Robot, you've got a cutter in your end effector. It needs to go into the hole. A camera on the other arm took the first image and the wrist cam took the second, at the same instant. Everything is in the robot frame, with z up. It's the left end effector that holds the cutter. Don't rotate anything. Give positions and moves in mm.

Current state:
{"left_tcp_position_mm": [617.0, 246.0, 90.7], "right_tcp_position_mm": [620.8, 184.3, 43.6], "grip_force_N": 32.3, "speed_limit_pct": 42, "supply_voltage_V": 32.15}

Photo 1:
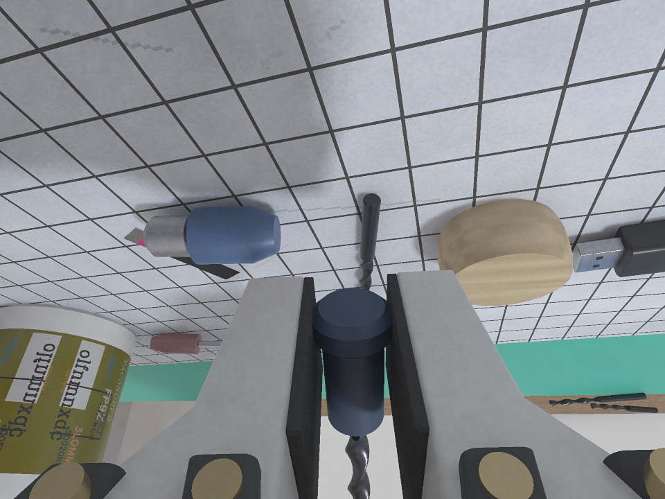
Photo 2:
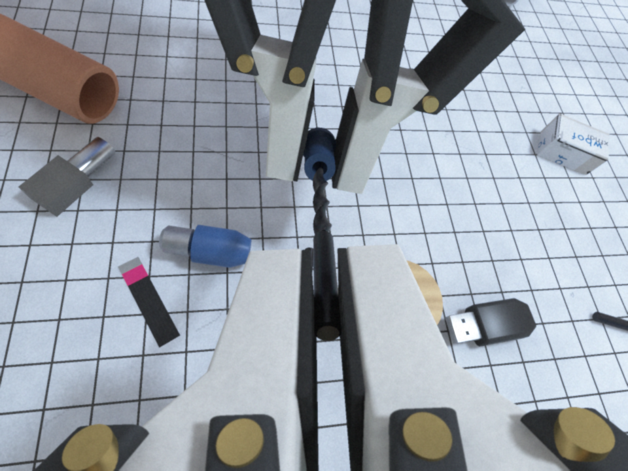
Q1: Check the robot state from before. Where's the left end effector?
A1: [617.0, 246.0, 90.7]
